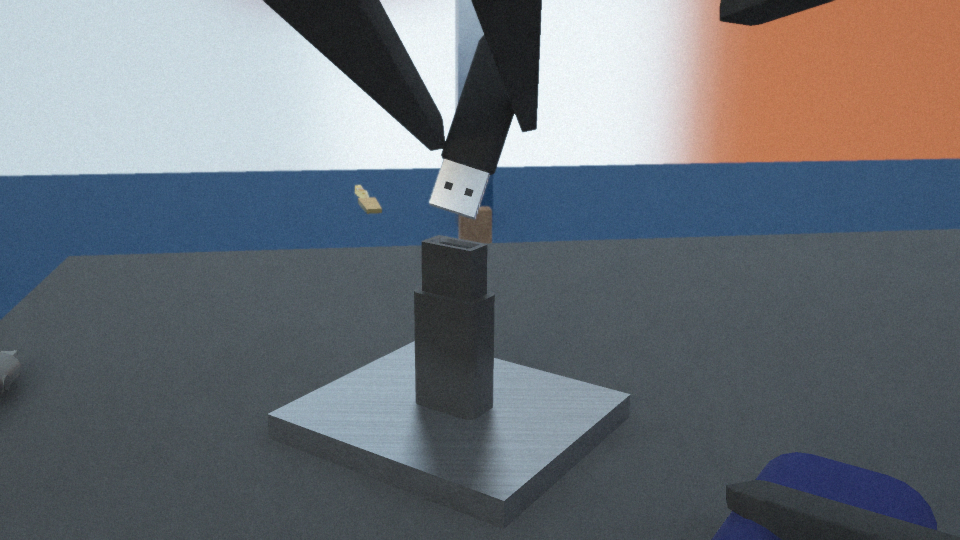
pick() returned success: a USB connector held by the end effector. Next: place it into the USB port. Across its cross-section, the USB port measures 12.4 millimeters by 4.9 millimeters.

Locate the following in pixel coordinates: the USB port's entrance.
(454, 242)

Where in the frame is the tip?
(451, 211)

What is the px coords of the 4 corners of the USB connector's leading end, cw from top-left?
(428, 203), (474, 218), (475, 220), (429, 205)

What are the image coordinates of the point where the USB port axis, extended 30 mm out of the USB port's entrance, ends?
(454, 122)

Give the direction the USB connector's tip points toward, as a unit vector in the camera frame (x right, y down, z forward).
[-0.31, 0.95, -0.03]

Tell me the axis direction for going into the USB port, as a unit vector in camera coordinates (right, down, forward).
[-0.01, 0.96, 0.28]

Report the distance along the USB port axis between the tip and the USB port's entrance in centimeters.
0.76 cm

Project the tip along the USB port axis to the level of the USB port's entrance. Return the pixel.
(451, 241)

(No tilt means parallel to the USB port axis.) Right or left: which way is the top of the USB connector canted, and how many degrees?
Right, 18 degrees

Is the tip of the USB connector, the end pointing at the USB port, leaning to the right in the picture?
No

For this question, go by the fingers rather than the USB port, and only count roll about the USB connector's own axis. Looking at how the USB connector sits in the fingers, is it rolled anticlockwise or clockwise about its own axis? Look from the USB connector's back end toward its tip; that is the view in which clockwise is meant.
Anticlockwise

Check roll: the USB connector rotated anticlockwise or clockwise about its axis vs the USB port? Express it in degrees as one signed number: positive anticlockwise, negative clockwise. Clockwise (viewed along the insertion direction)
29

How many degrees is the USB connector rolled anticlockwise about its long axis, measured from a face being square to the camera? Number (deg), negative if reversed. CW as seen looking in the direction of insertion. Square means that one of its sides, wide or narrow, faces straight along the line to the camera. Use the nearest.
-5

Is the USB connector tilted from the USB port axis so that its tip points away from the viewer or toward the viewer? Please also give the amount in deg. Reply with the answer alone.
18 degrees toward

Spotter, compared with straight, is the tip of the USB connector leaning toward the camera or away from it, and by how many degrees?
Toward the camera, 18°
